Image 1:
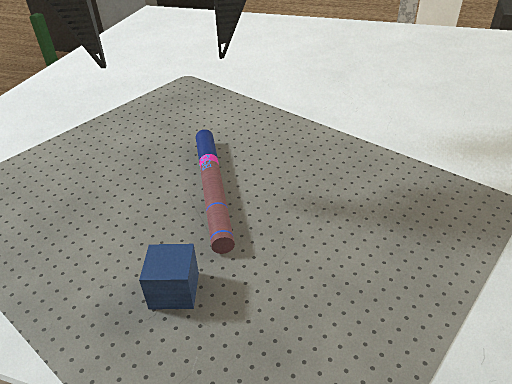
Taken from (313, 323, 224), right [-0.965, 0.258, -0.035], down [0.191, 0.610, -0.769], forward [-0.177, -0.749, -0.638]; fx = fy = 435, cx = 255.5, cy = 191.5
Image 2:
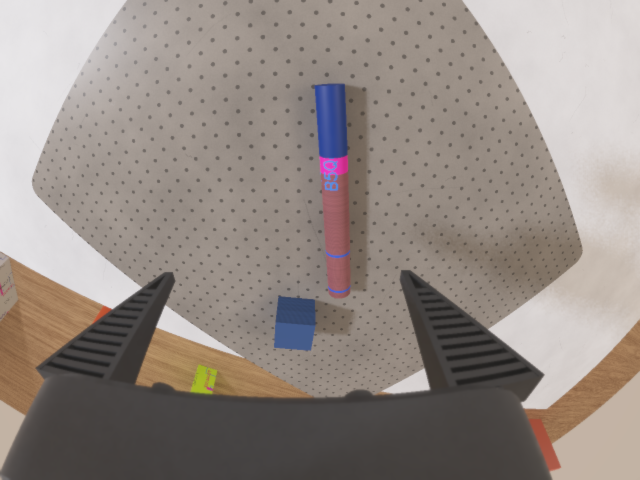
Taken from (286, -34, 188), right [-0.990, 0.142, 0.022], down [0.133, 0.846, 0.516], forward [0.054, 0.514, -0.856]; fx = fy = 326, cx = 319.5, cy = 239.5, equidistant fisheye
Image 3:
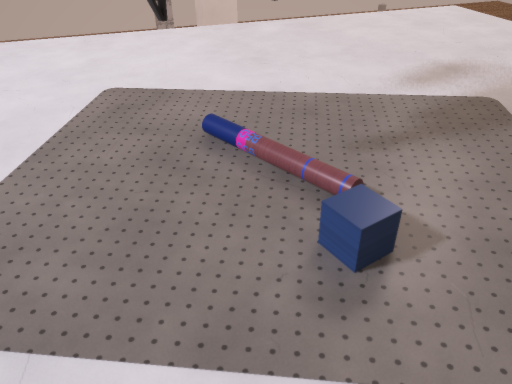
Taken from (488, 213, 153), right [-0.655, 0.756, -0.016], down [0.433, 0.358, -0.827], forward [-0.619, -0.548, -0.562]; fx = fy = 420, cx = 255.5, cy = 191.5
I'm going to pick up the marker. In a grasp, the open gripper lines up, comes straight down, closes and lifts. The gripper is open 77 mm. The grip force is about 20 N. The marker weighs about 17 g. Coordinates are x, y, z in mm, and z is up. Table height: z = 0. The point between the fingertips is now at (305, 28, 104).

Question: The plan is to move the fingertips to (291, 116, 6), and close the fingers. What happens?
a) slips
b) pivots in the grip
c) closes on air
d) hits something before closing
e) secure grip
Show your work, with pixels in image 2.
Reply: Open fingertips: (282, 288) and (388, 286)
Their height above the table: 6 mm
Way in: clear.
The fingers overlap it by 10 mm from their tips.
Width at the pads: 15 mm
Once gripped, the pads press on it head-on.
Weight: about 17 g
Center of mass: (335, 201), 69 mm horizontally from the middle of where it's gripped
The pads can hold that.
Answer: e
